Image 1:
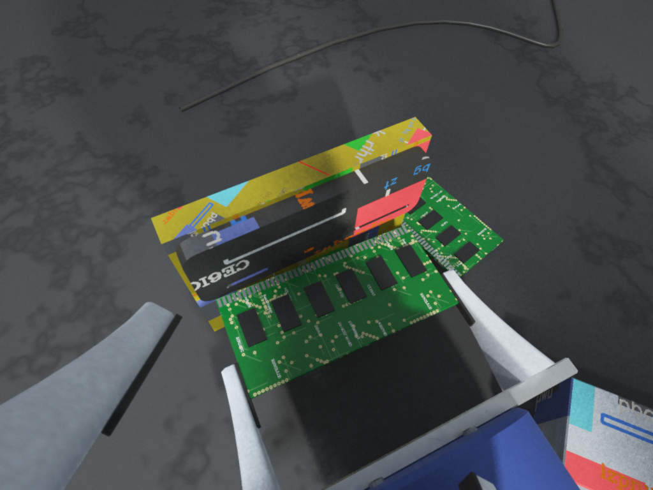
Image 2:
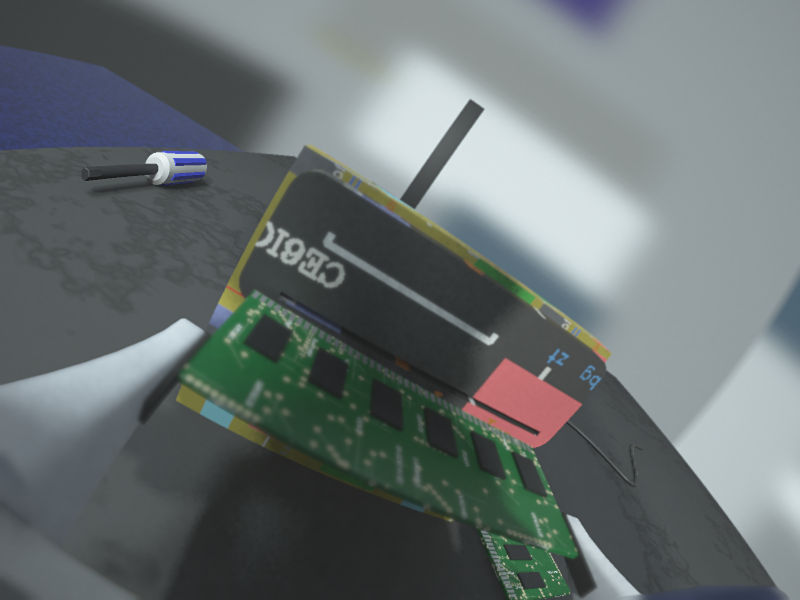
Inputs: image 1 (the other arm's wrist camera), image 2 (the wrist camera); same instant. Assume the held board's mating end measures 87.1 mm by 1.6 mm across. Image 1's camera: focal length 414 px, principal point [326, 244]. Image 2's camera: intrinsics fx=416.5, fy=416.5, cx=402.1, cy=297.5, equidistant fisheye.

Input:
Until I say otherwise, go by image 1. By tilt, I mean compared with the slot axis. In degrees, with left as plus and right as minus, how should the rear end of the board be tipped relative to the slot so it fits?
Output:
-3°

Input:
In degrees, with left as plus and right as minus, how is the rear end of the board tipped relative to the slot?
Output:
+3°

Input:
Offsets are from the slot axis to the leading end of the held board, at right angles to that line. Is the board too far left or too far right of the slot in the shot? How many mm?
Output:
Left, 6 mm

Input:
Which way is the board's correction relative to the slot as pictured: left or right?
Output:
Right
